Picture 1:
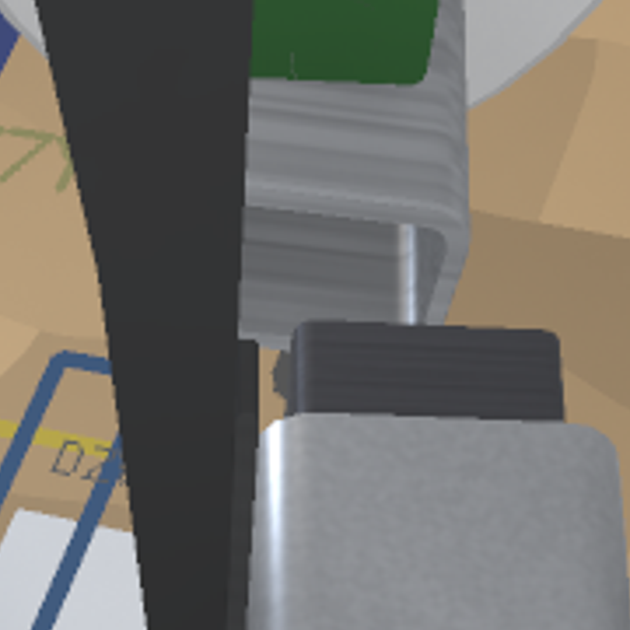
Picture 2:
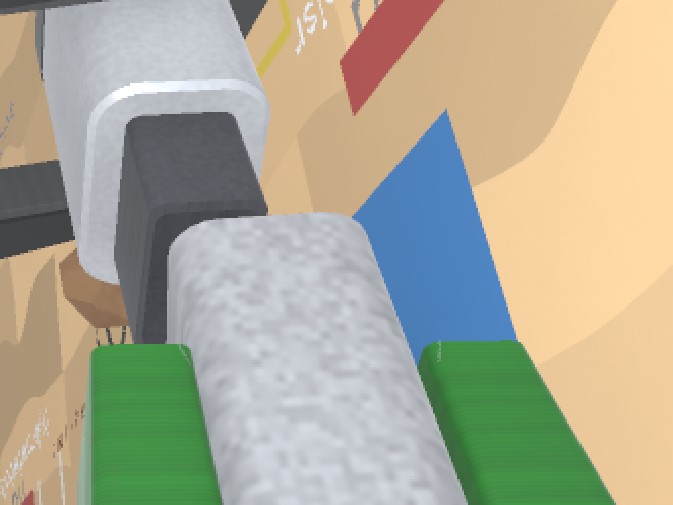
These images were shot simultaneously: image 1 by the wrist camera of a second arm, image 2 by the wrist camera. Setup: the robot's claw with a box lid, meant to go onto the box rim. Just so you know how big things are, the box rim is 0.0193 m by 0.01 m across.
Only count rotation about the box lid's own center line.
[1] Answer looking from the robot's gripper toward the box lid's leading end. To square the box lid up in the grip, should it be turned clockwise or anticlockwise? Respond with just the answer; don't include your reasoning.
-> Clockwise
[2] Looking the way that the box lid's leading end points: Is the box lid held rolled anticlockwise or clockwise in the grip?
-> Anticlockwise
